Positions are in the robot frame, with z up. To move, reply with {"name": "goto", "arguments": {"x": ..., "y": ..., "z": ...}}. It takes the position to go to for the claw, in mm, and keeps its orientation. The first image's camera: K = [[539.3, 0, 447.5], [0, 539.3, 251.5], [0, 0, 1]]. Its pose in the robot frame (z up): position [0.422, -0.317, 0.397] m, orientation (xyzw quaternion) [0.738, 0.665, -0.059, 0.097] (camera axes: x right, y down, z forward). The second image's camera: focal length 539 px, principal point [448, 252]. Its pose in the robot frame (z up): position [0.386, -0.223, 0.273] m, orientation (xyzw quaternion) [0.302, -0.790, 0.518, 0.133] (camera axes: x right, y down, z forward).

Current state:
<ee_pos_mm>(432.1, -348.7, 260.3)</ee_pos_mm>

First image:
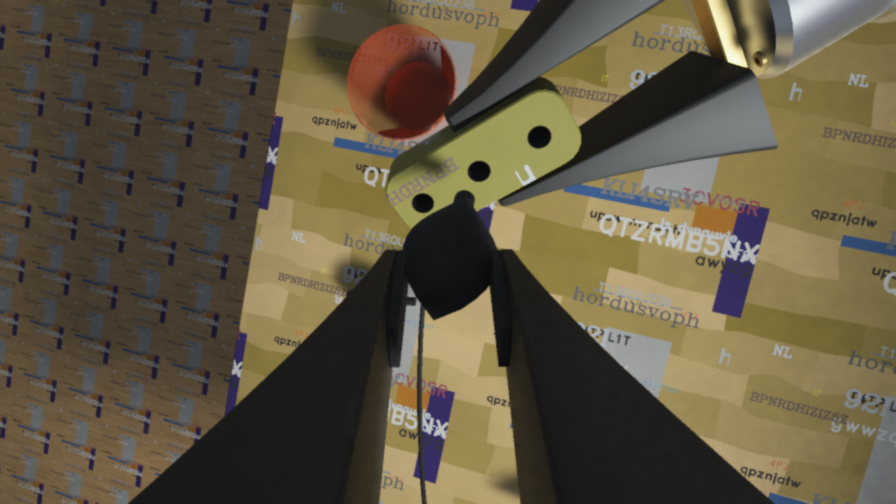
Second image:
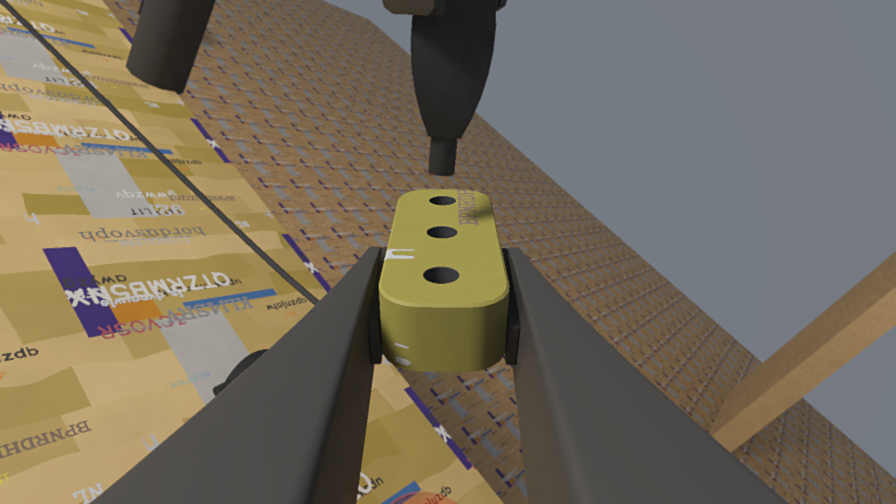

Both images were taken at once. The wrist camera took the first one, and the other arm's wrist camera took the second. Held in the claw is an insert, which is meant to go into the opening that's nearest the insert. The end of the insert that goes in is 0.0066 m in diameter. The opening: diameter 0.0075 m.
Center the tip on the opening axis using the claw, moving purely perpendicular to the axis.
{"name": "goto", "arguments": {"x": 429.6, "y": -343.1, "z": 260.8}}
